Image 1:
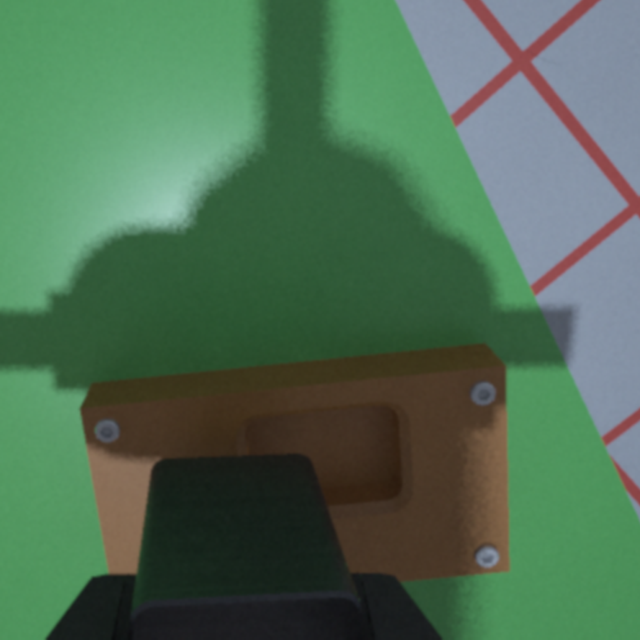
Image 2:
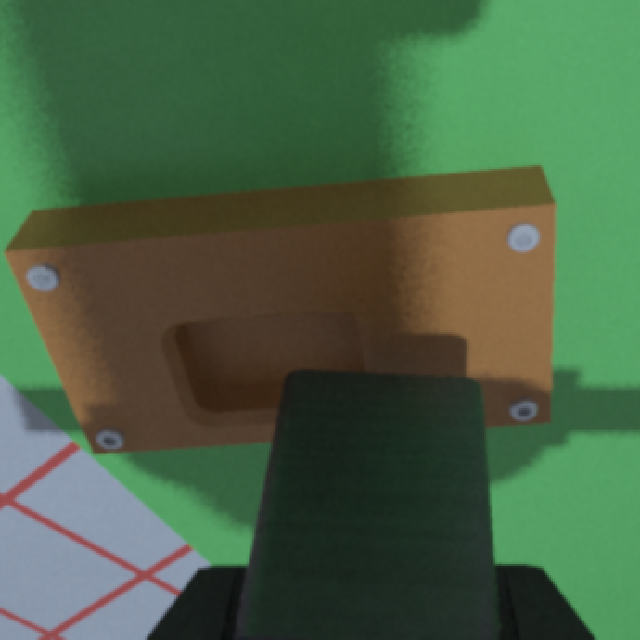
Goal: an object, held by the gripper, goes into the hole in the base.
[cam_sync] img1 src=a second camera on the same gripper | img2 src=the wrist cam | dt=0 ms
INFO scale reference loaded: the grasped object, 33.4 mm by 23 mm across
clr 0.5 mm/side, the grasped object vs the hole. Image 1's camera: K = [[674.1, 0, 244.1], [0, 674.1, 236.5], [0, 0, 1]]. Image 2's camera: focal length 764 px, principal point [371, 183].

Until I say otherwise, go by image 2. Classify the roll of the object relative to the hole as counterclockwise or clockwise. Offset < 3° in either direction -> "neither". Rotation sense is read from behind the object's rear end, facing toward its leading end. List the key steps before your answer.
Across its leading end, its midline runs from [290, 410] to [475, 419]
Matched to the hole, that would run from [291, 416] to [476, 413]
So it's rolled about 6° clockwise
=> clockwise

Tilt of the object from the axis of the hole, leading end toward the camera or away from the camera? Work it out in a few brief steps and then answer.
If it were straight, the object would be seen about 48° from end-on
It's seen about 53° from end-on
Its rear end leans 53 - 48 = 5° away from the camera, so its leading end points toward the camera
=> toward

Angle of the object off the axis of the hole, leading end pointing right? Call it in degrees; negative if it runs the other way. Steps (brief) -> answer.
Leading end at [382, 414]
30 mm back along its center line: [372, 589]
If it were straight, that would be at [385, 581]
The difference has a component of 11.6 px left
At about 7.06 px/mm, that's 11.6 / 7.06 = 1.6 mm
Its rear end leans asin(1.6 / 30) = 3° that way, so its leading end points right
=> 3

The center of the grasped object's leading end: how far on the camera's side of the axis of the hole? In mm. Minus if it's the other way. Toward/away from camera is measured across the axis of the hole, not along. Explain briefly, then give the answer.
Image 2: leading end at [382, 414], hole at [272, 371]
Image 1: leading end at [232, 506], hole at [325, 464]
Let g be the gap along the axis, d the offset away from image 2's camera, and s the offset to the right in image 2
s ≈ 20.5 mm
In image 2 it looks 4.8 mm out along the axis: 0.72 g + 0.69 d - 0.07 s = 4.8
In image 1 it looks 4.3 mm out along the axis: 0.54 g - 0.8 d - 0.25 s = 4.3
Solving: g = 12.1 mm, d = -3.6 mm
=> 3.6
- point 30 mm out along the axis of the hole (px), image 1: [346, 557]
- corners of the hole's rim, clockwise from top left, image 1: [243, 423], [400, 408], [405, 504], [254, 518]
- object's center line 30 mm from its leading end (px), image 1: [242, 608]
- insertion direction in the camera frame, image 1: [-0.01, -0.23, 0.97]
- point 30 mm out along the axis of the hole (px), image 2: [250, 513]
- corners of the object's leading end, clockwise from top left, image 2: [286, 368], [480, 377], [471, 457], [294, 448]
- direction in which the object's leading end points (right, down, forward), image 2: [0.06, -0.58, 0.81]
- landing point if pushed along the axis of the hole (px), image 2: [382, 364]
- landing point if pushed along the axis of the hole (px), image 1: [233, 473]
